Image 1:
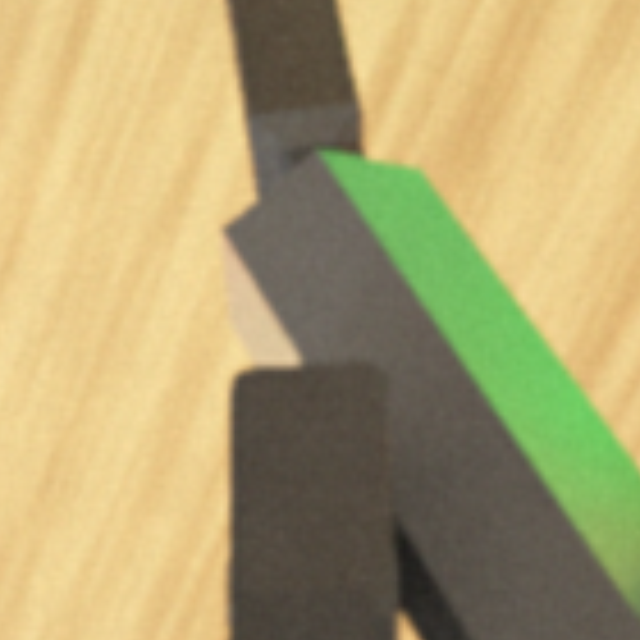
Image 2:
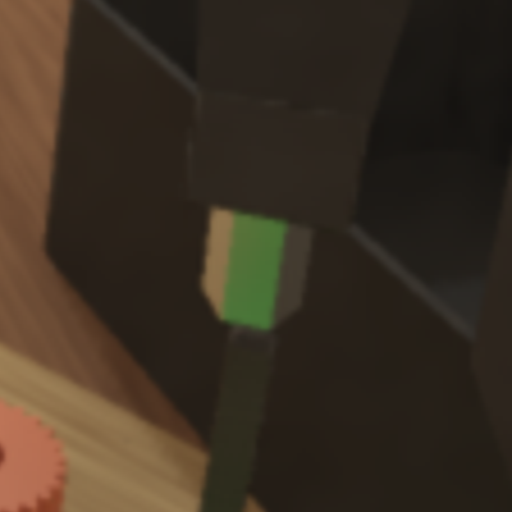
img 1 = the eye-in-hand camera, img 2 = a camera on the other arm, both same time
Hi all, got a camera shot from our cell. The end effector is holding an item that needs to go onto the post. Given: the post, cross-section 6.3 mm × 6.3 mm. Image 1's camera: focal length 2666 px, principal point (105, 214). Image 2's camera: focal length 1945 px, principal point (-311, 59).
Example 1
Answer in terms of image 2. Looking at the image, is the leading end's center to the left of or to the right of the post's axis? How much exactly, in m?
left, 0.0012 m
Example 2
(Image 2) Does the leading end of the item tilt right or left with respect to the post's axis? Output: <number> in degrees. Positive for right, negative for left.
2
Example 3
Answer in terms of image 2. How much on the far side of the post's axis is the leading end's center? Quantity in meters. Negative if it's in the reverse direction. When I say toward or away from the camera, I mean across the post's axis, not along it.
0.0001
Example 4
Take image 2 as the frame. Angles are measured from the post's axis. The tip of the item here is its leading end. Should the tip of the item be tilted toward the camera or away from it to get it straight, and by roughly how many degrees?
Toward the camera, 16°
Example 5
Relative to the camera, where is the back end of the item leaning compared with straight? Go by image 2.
Toward the camera
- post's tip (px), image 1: (311, 170)
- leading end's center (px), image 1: (322, 242)
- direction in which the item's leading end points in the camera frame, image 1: [-0.33, -0.58, 0.75]
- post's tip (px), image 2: (254, 330)
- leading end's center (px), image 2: (251, 298)
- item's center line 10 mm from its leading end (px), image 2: (258, 245)
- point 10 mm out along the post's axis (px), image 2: (265, 268)
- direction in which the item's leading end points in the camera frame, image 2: [0.07, 0.80, 0.60]
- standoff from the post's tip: 0.0049 m
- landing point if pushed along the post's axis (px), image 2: (245, 328)
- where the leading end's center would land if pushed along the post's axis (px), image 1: (311, 187)
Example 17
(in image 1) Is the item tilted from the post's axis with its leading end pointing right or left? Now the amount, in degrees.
left, 16°
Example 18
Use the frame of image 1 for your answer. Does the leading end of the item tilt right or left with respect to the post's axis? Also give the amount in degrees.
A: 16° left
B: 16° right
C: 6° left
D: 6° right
A
